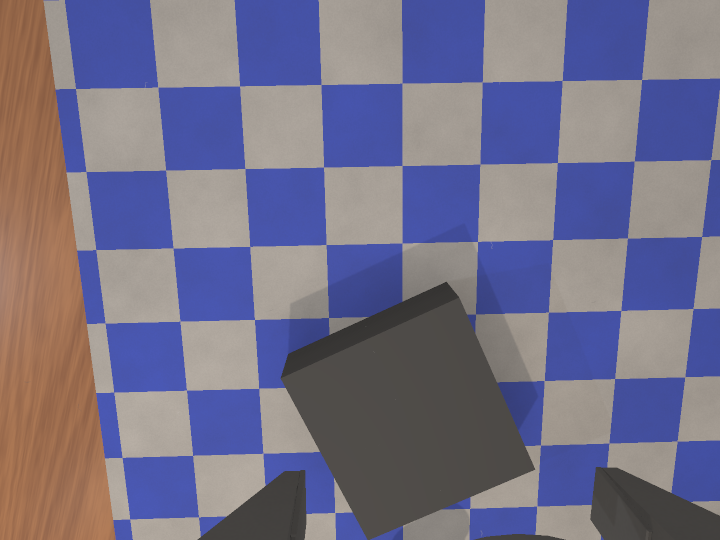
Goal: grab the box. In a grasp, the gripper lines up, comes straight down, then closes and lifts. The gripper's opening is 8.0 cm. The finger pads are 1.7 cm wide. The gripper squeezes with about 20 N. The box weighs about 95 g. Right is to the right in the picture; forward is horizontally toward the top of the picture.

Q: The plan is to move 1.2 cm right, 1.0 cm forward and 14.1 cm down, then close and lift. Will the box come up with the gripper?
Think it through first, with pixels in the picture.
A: Open fingertips: (348, 314) and (495, 313)
Their height above the table: 1.8 cm
Way in: clear.
The fingers overlap it by 1.7 cm from their tips.
They meet a corner or a slope.
That's too steep for friction to hold.
Answer: No.
